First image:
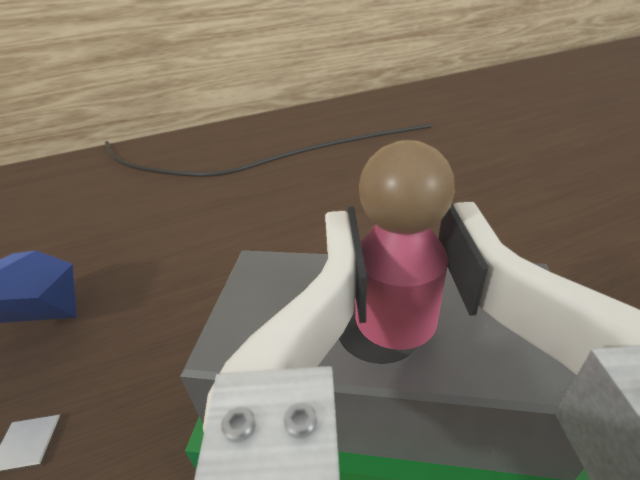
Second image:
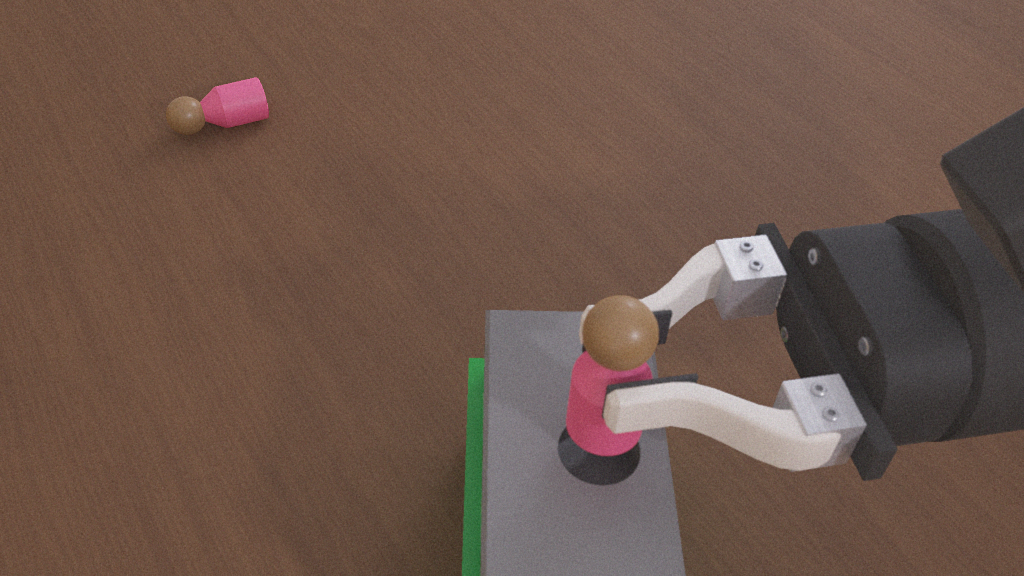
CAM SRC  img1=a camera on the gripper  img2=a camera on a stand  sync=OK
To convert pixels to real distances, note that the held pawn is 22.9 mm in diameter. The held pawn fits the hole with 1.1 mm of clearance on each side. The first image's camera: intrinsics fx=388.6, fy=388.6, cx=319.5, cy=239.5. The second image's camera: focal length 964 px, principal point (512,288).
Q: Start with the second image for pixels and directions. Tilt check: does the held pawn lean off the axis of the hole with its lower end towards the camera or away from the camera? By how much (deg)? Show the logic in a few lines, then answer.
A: If it were straight, the held pawn would be seen about 36° from end-on
It's seen about 36° from end-on
Its tail end leans 36 - 36 = 0°
Final answer: 0°

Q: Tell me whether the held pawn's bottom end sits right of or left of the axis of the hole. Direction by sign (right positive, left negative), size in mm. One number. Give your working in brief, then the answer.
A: Lower end at (603,424), hole at (599,449)
Gap along the axis ≈ 6.3 mm
Pushed straight in, it lands at (601,436)
Its miss has a component of 0.2 px right
Scale that way ≈ 3.31 px/mm
Offset = 0.2 / 3.31 = 0.1 mm
Final answer: 0.1

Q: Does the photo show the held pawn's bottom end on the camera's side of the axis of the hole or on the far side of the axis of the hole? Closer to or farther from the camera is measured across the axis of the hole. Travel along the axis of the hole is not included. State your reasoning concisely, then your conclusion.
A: The second image: lower end at (603,424), hole at (599,449)
The first image: lower end at (395,317), hole at (378,327)
Let g be the gap along the axis, d the offset away from the second image's camera, and s the offset to the right in the second image
s ≈ 0.1 mm
In the second image it looks 7.5 mm out along the axis: 0.57 g + 0.82 d = 7.5
In the first image it looks 3.2 mm out along the axis: 0.65 g - 0.16 d - 0.75 s = 3.2
Solving: g = 6.2 mm, d = 4.8 mm
Final answer: Far side
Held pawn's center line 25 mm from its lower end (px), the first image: (400,249)
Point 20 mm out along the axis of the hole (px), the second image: (606,410)
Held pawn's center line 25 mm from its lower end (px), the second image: (613,372)
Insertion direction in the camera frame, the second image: [-0.04, 0.68, 0.73]
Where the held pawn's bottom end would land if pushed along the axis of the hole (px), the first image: (394,331)
